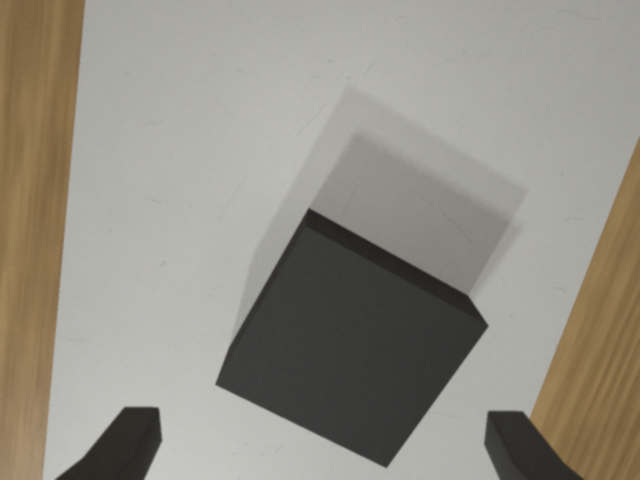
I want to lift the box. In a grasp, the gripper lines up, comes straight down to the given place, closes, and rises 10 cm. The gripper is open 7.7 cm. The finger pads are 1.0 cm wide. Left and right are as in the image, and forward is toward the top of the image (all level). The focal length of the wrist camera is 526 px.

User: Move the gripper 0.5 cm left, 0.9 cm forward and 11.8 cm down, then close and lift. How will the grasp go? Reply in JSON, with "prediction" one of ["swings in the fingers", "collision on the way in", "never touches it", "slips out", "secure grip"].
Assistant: {"prediction": "slips out"}

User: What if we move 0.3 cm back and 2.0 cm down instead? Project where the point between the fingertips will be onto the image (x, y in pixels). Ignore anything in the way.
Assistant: (323, 390)

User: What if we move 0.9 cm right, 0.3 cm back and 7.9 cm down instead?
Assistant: (347, 305)

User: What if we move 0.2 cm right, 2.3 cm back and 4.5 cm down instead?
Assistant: (330, 401)
